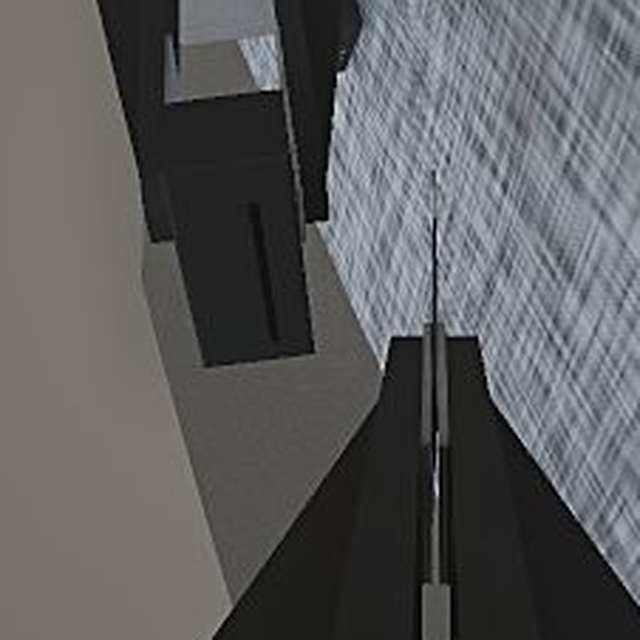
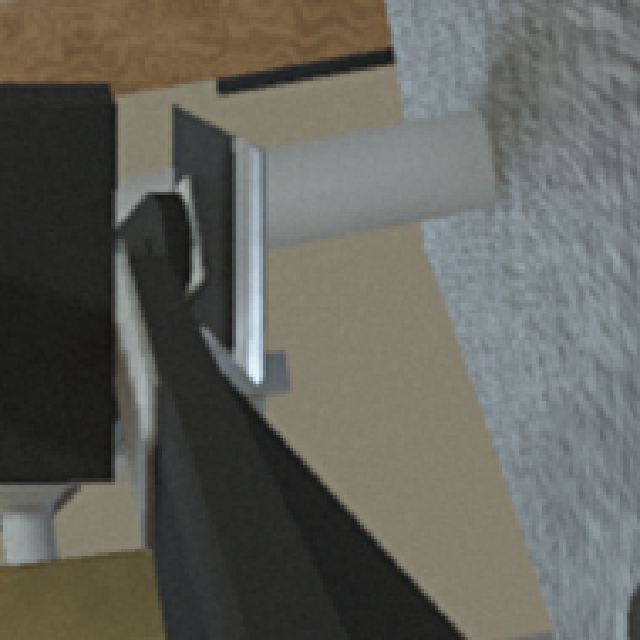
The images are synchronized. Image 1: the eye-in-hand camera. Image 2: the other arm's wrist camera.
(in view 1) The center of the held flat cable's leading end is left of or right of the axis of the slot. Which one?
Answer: Right
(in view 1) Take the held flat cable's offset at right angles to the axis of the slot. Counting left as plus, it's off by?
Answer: -25.8 mm
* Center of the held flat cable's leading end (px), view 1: (432, 247)
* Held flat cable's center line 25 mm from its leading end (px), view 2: (202, 224)
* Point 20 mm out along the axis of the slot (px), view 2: (52, 205)
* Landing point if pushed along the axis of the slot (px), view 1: (430, 237)
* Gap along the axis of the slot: 2.1 mm
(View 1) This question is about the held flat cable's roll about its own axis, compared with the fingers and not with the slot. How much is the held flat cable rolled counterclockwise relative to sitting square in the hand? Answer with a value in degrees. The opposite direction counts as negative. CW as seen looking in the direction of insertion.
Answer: -1
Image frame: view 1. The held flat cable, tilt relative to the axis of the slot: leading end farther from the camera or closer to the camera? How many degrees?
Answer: Farther, 2°
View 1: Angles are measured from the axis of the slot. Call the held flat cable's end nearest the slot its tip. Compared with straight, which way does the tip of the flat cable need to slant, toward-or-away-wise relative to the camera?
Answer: Toward the camera
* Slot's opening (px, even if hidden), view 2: (56, 247)
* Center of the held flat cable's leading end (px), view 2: (263, 271)
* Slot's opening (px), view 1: (265, 278)
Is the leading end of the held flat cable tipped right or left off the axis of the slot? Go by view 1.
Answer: Right
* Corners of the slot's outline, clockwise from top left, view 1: (249, 205), (258, 203), (280, 343), (271, 344)
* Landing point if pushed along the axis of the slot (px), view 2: (266, 276)
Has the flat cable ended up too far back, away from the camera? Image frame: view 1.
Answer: No
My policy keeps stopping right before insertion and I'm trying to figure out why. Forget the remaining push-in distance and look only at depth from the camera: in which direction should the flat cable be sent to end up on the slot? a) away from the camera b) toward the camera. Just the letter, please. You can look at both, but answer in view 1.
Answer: a
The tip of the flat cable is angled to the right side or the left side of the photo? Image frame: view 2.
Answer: It is angled to the right side.
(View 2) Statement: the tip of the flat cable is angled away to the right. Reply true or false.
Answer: true
